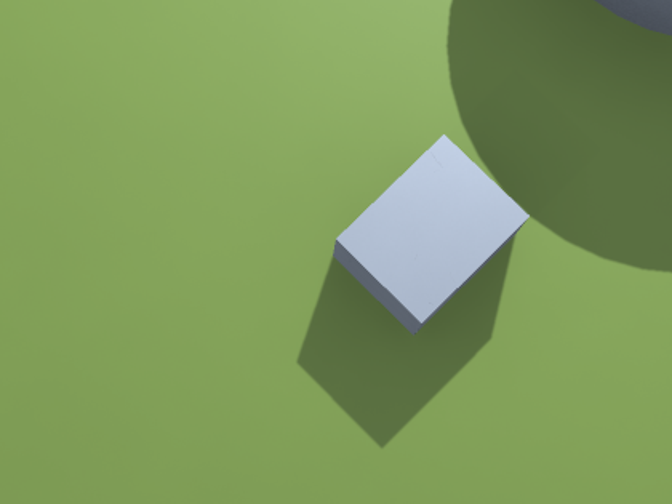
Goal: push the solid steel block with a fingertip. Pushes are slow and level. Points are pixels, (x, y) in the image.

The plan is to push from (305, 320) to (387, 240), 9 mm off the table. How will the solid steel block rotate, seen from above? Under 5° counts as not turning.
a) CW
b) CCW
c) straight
a
